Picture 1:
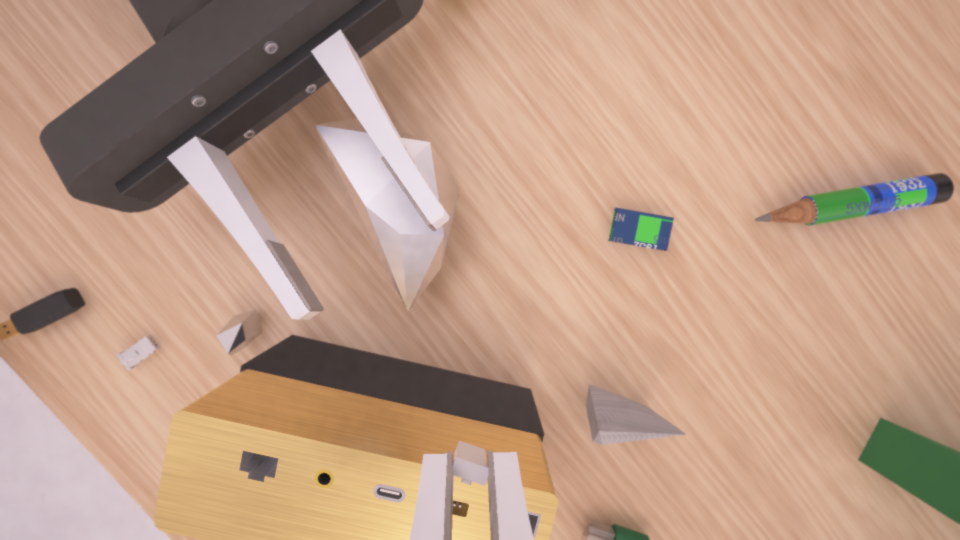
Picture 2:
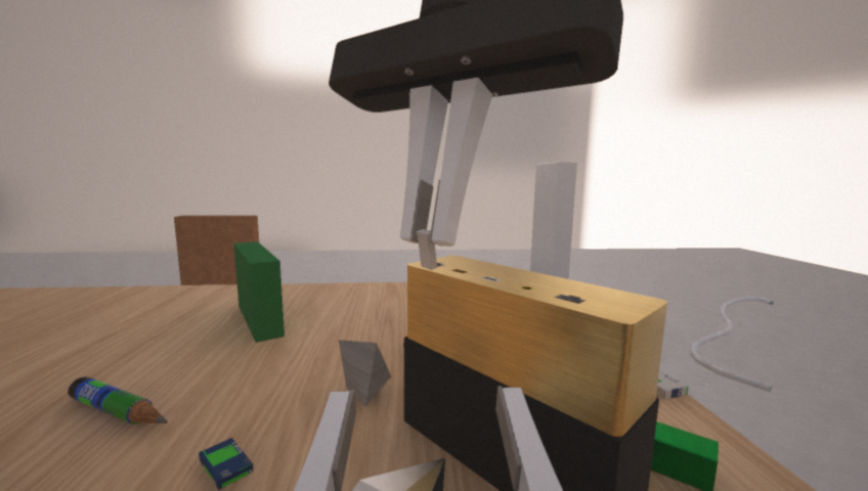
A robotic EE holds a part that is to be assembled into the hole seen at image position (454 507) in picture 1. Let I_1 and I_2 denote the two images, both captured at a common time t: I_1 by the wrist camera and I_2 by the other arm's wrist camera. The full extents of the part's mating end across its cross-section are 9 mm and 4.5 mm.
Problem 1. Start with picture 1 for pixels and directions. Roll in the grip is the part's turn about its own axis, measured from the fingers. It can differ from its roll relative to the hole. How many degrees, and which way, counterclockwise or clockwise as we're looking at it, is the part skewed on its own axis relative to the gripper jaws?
19 degrees clockwise

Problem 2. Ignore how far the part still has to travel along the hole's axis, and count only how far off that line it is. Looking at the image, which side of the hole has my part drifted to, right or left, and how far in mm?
Right, 3.8 mm

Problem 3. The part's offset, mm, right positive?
3.8 mm

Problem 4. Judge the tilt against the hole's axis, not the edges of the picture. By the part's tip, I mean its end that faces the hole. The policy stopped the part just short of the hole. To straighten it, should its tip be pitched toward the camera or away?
Its tip should be pitched toward the camera.

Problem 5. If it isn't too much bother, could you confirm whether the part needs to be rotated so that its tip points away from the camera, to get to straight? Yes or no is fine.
No

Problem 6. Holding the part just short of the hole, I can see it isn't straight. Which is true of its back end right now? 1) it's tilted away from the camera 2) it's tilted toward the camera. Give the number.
2

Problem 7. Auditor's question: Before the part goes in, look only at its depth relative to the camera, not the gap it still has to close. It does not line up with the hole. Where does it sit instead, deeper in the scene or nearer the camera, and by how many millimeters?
Nearer the camera, 23.1 mm

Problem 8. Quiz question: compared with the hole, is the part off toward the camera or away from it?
Toward it

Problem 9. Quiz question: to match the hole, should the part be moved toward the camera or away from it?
Away from it

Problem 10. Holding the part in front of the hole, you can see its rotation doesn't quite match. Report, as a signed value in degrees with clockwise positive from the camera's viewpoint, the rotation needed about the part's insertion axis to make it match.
-5 degrees
